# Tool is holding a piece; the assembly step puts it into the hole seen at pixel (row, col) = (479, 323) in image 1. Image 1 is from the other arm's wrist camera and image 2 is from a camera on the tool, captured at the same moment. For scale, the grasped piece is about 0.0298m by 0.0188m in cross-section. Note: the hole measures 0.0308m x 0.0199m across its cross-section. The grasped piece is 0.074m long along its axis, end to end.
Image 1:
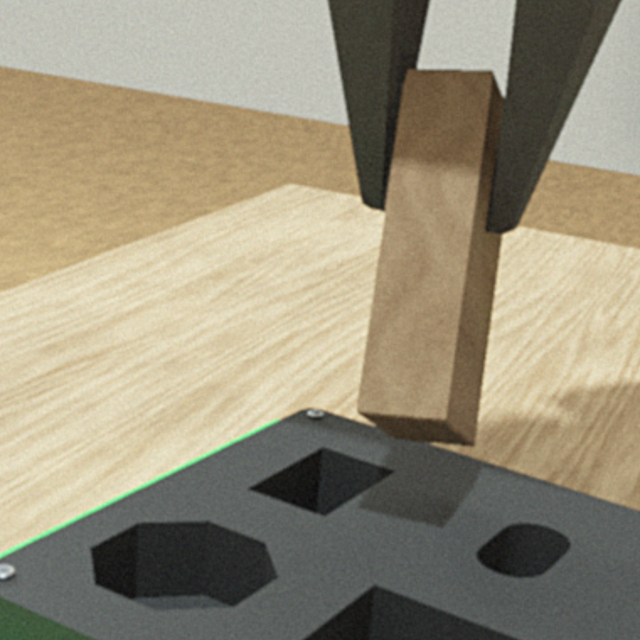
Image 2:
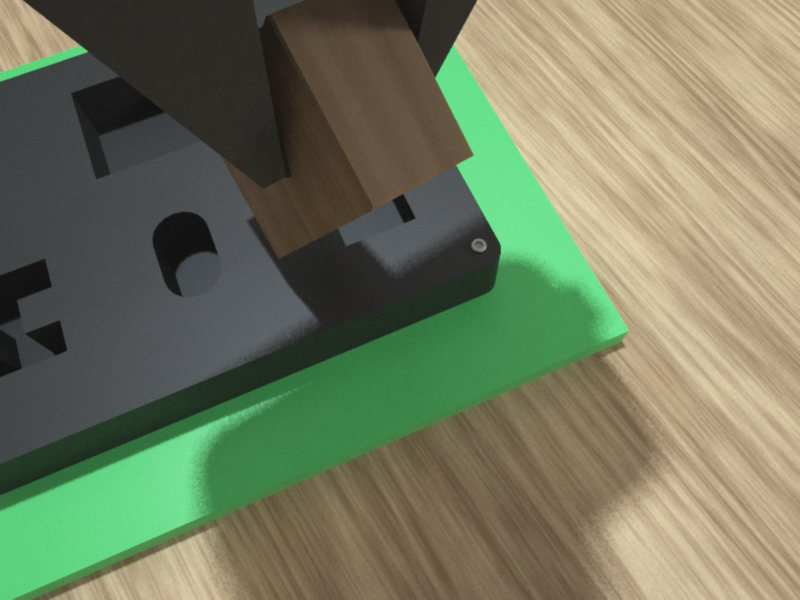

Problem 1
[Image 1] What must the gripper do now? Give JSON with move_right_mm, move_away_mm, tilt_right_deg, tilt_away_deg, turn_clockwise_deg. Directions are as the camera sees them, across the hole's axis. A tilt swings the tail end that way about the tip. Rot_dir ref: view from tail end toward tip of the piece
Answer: {"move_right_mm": -19.0, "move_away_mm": 6.6, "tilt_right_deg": -2, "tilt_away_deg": -31, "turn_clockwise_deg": 10}
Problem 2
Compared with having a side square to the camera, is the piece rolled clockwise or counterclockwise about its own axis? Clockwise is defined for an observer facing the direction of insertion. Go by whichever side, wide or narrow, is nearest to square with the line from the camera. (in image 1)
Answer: clockwise
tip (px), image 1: (417, 431)
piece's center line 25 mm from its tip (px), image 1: (433, 317)
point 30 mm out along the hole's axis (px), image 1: (336, 352)
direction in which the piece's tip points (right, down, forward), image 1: [-0.14, 0.98, -0.14]
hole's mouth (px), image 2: (359, 187)
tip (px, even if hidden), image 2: (281, 187)
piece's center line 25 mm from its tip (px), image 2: (303, 164)
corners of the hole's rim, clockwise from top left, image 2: (305, 156), (371, 132), (416, 218), (346, 246)
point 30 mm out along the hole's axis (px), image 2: (346, 114)
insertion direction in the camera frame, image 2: [0.04, 0.40, 0.91]
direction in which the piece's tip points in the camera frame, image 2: [-0.35, 0.03, 0.94]
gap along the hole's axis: 16.8 mm
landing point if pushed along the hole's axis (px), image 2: (294, 222)
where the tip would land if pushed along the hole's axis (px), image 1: (408, 502)
